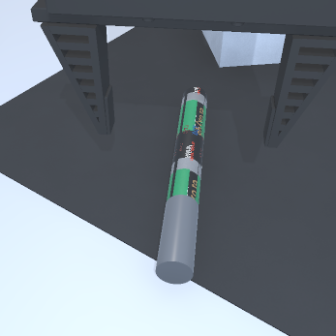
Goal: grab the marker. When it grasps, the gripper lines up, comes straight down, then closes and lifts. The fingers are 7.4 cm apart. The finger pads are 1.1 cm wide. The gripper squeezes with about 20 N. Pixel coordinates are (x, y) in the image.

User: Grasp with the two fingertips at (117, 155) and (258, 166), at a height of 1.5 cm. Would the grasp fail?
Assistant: Yes.
